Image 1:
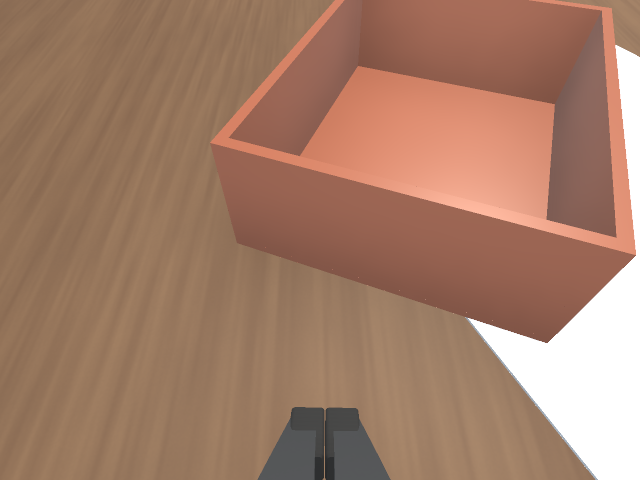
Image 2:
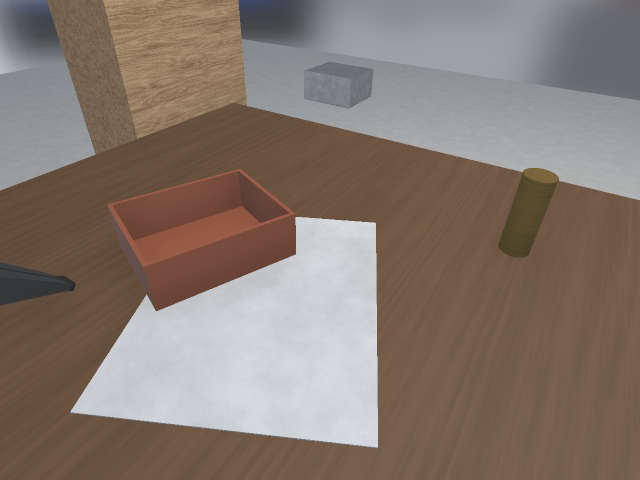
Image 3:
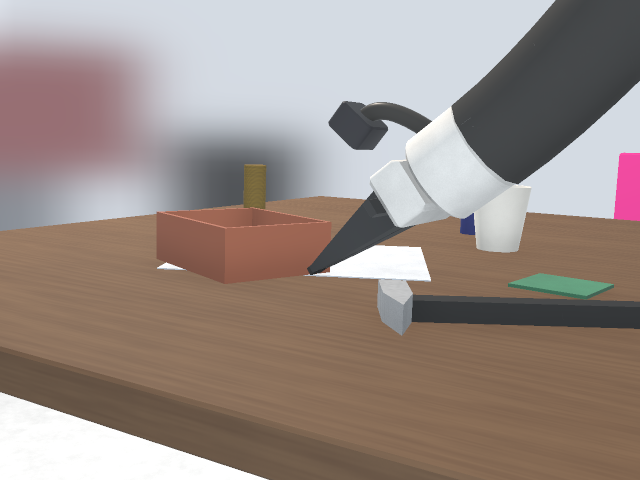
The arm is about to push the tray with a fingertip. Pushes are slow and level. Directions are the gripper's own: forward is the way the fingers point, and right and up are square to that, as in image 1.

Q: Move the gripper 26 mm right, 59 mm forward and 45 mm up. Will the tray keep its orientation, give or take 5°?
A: Yes

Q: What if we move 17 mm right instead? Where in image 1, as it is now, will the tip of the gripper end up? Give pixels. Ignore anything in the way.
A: [392, 419]

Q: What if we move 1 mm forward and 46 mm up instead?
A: [326, 243]

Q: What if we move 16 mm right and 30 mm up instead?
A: [394, 311]
